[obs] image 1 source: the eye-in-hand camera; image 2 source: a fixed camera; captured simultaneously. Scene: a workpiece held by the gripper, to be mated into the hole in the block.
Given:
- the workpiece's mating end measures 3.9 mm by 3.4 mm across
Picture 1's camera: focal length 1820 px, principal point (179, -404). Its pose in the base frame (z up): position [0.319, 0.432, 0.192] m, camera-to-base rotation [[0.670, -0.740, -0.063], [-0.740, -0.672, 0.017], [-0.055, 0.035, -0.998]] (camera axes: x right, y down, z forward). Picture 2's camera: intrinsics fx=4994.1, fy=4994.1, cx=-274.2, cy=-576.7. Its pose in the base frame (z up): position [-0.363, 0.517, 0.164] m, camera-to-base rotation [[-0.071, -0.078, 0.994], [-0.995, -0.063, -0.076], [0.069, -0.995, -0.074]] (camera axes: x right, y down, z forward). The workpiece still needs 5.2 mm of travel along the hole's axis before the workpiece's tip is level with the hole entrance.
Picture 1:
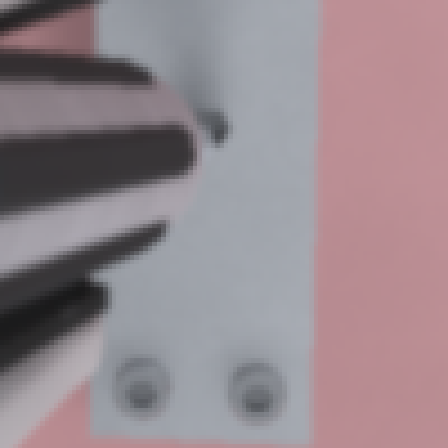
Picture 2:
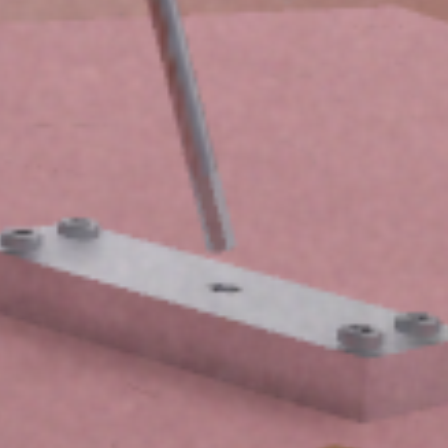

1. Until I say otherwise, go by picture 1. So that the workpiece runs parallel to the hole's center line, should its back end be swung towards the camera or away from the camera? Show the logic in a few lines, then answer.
Tip at (197, 144)
50 mm back along its center line: (83, 160)
If it were straight, that would be at (165, 377)
The difference has a component of 188.2 px towards the camera
At about 13.57 px/mm, that's 188.2 / 13.57 = 13.9 mm
Its back end leans asin(13.9 / 50) = 16° that way, so its tip points away from the camera
Final answer: away
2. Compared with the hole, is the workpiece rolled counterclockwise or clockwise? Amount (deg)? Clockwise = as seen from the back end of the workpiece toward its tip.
Unclear from this view: somewhere between 21° clockwise and 7° counterclockwise. A closer look or another angle would help.
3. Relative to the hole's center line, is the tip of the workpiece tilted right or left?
right
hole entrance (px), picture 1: (209, 127)
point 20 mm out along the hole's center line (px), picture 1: (200, 199)
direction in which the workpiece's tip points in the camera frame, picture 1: [0.18, 0.26, 0.95]
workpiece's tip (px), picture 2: (222, 250)
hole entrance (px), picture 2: (224, 288)
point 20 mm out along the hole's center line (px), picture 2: (236, 137)
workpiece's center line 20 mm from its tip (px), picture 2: (185, 99)
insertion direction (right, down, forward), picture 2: [-0.07, 0.99, 0.07]
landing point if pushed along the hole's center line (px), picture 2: (219, 289)
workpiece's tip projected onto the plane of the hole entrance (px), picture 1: (199, 127)
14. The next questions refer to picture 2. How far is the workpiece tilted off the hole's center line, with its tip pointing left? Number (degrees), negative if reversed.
-18
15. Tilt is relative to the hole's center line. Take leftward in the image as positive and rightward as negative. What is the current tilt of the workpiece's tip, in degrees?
-18°
